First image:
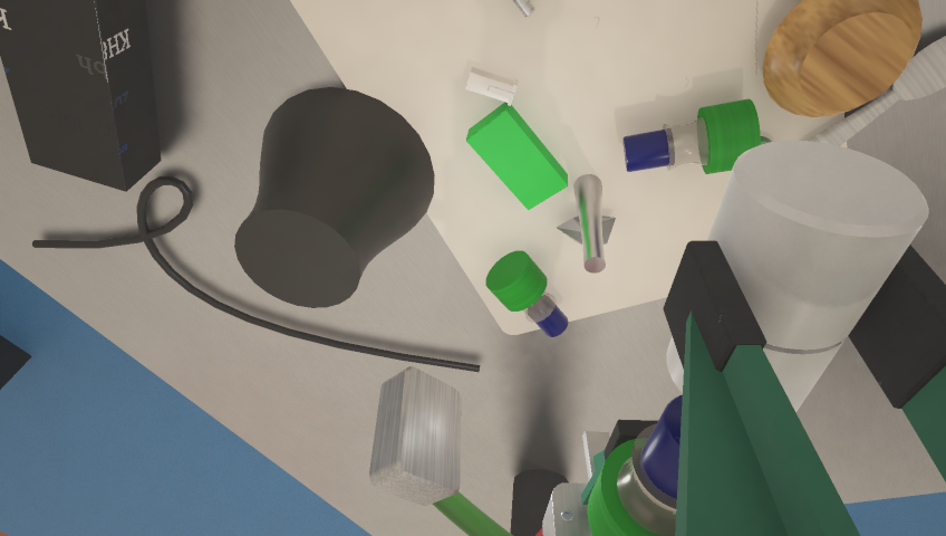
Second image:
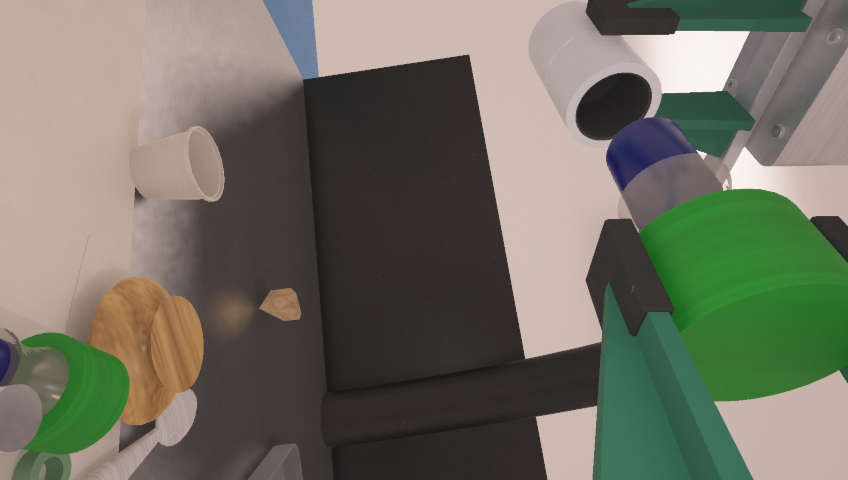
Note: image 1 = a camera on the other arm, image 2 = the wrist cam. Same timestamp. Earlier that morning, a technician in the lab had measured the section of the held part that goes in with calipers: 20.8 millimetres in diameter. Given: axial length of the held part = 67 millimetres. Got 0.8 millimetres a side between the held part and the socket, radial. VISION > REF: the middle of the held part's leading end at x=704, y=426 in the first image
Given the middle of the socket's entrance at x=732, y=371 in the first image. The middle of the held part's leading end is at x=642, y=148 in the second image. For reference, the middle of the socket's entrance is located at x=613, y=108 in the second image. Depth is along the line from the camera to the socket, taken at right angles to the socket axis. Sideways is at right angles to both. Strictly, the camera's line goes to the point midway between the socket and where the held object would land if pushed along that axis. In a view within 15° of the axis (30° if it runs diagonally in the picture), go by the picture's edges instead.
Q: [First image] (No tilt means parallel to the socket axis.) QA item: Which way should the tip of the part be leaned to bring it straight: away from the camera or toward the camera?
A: The tip should be leaned 3° away from the camera.
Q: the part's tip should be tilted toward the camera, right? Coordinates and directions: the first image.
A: no
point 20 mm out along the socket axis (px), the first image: x=707, y=419
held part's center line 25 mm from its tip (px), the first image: x=676, y=467
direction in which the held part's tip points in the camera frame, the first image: [0.03, -0.70, -0.71]
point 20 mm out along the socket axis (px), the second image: x=638, y=143
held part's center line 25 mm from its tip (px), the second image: x=676, y=204
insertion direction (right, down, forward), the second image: [-0.08, -0.71, 0.70]
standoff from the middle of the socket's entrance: 22.6 mm
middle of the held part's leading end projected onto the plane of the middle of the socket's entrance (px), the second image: x=613, y=107
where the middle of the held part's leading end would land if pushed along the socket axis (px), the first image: x=731, y=371
